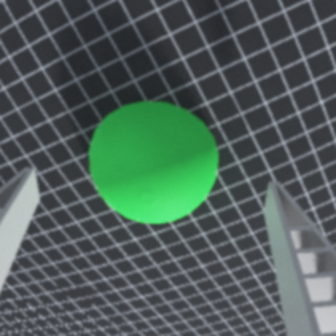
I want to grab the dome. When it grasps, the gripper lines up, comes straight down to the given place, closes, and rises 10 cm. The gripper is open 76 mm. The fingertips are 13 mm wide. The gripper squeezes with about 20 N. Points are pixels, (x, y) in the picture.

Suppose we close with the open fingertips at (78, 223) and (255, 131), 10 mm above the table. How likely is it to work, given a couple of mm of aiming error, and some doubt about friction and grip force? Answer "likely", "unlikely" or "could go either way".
could go either way
